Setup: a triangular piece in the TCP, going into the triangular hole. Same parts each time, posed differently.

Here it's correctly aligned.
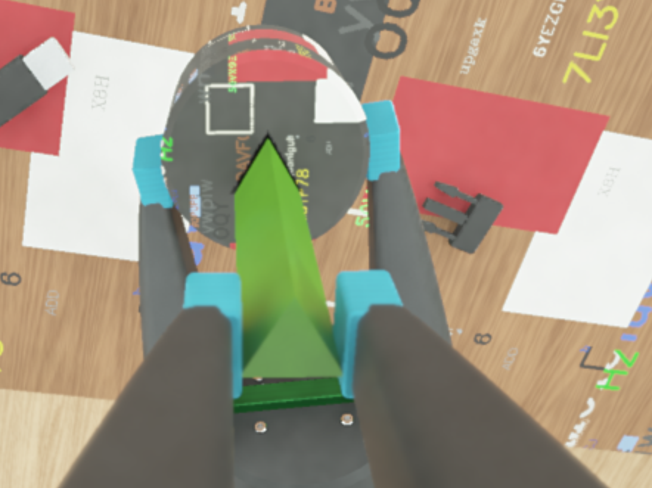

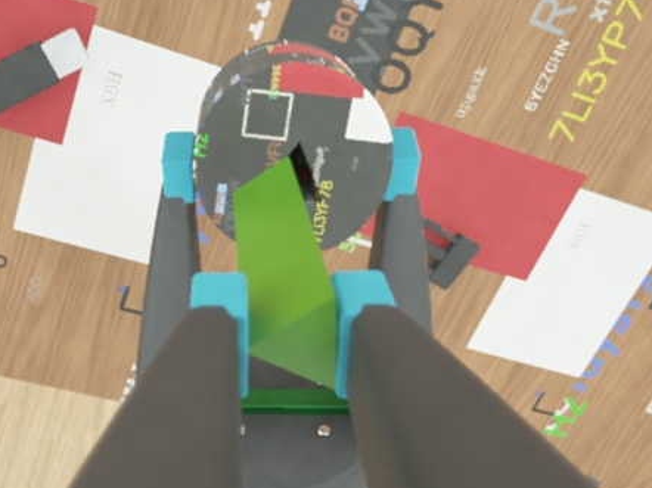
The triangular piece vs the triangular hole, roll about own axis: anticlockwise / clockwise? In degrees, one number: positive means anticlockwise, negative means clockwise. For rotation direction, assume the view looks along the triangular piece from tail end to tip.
-19.0
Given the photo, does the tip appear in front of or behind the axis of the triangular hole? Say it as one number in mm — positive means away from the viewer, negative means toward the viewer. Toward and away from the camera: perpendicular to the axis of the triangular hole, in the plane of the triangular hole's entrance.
-2.7
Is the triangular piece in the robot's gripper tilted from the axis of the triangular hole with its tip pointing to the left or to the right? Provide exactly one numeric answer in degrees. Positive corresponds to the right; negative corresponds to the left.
-0.7
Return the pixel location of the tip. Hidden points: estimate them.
[270, 189]
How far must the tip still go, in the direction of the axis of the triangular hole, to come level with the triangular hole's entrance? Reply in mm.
10.9 mm

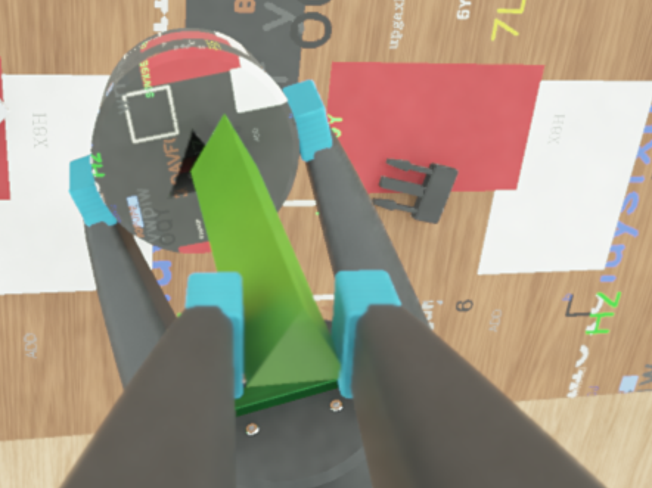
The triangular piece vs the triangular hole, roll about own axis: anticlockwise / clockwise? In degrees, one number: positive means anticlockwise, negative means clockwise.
-8.8
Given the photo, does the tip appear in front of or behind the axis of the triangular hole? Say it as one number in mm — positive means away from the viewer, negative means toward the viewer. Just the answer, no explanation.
-4.6
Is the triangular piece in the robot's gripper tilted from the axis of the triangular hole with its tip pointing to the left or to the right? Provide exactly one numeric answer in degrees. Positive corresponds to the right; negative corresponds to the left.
-1.2
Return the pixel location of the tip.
[224, 151]
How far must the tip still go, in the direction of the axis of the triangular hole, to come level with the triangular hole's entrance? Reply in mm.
3.7 mm
